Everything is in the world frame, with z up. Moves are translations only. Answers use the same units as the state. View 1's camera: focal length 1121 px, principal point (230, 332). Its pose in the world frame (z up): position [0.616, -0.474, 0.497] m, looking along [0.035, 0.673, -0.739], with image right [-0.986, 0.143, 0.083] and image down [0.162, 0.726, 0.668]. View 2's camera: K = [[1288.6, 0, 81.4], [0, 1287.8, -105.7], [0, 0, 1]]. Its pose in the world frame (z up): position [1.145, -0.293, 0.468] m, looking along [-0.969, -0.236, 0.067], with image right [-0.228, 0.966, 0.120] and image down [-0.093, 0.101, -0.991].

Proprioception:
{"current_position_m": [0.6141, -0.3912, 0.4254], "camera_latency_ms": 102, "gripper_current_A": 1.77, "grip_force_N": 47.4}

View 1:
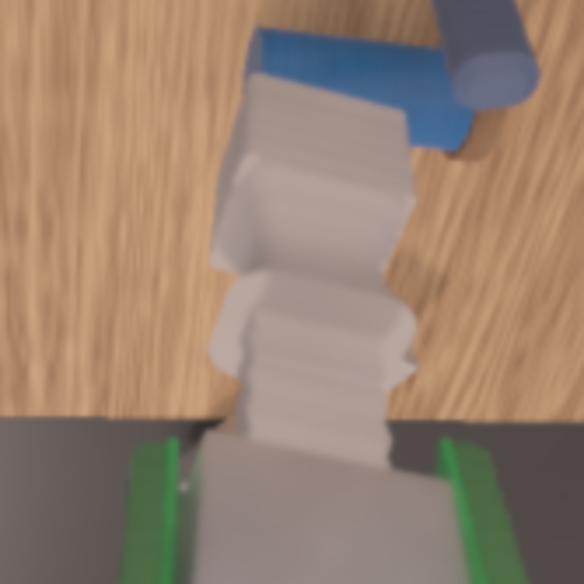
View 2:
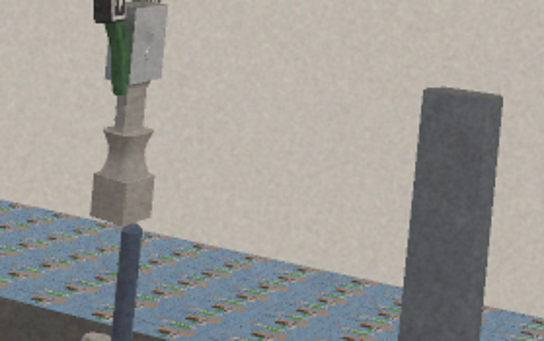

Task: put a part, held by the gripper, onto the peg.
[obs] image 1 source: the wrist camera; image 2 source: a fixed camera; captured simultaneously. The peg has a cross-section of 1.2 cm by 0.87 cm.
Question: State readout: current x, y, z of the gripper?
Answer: [0.6141, -0.3912, 0.4254]

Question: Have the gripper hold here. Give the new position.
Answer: [0.6141, -0.3912, 0.4254]
